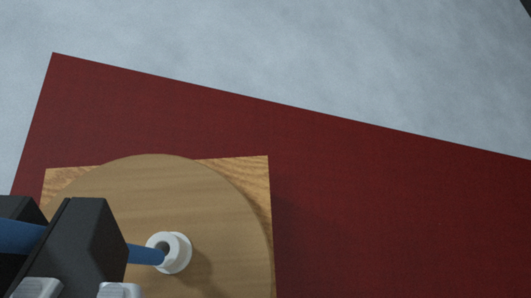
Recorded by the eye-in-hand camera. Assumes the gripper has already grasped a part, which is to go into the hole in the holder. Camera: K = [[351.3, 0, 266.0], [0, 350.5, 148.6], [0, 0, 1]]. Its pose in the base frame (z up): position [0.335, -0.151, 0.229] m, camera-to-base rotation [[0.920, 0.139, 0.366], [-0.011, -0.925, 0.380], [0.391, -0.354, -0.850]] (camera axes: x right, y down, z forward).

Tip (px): x=157, y=257
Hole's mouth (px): x=161, y=249
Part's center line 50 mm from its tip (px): x=88, y=247
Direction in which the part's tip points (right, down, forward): [0.10, 0.35, 0.93]
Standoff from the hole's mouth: 6.5 mm
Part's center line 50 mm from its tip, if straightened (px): x=103, y=244
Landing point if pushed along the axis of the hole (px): x=161, y=258

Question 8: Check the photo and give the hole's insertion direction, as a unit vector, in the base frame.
[0.40, 0.02, -0.91]

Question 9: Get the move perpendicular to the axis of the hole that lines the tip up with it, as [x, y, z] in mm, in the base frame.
[-0.3, 3.9, -0.1]

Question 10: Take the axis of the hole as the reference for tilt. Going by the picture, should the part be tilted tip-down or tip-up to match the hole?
tip-down

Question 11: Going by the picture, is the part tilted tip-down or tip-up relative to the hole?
tip-up

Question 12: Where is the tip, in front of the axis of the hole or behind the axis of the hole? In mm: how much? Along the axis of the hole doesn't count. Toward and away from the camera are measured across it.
In front, 1.4 mm

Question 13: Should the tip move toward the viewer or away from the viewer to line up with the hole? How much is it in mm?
Away, 1.4 mm

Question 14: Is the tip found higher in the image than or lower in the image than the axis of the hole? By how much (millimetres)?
Lower, 3.7 mm

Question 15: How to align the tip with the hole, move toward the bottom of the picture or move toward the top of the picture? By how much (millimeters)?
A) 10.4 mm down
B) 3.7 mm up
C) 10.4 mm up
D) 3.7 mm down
B

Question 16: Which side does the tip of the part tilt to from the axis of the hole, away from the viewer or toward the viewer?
Toward

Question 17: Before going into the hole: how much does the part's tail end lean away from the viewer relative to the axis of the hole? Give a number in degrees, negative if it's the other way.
+4.7
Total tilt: 5.2°
